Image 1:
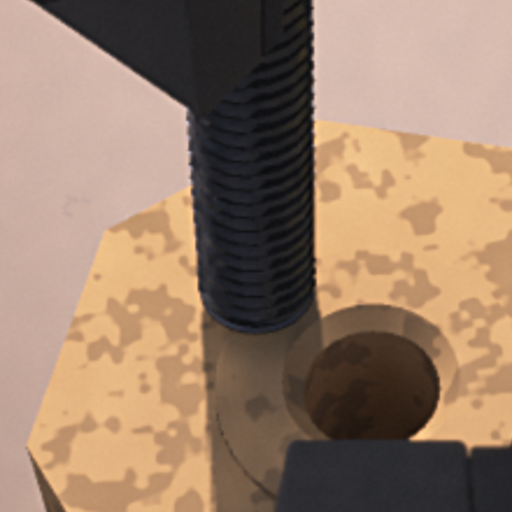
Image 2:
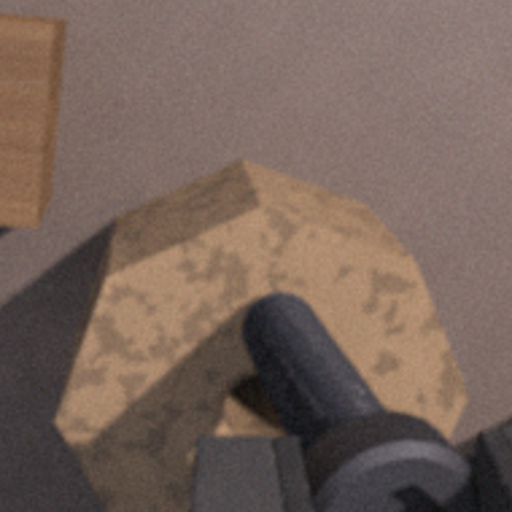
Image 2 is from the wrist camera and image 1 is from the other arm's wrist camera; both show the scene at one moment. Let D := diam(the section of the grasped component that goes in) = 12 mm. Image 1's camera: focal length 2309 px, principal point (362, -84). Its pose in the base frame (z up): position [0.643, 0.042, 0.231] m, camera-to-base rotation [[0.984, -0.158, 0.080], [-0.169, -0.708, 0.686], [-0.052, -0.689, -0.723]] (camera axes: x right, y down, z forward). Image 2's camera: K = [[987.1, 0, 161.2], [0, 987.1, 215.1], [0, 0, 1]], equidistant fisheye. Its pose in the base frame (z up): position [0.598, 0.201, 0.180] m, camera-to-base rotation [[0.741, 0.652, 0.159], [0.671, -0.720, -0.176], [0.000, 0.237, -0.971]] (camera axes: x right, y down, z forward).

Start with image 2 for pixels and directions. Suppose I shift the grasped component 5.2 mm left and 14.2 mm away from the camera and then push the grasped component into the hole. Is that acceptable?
No. Swing the grasped component's tail end 5° left, pivoting on its tip. Then make that move, and push it straight in.
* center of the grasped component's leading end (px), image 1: (257, 289)
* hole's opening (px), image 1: (370, 378)
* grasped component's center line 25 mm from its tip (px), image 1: (250, 117)
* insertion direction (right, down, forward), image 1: [0.05, 0.69, 0.72]
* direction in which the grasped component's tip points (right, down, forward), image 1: [0.00, 0.74, 0.67]
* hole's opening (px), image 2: (266, 415)
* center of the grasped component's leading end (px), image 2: (278, 327)
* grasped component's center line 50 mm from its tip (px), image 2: (373, 488)
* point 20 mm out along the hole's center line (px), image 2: (280, 476)
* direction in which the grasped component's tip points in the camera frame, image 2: [-0.09, -0.24, 0.97]
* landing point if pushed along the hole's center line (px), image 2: (277, 325)
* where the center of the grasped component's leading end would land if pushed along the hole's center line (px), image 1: (258, 293)
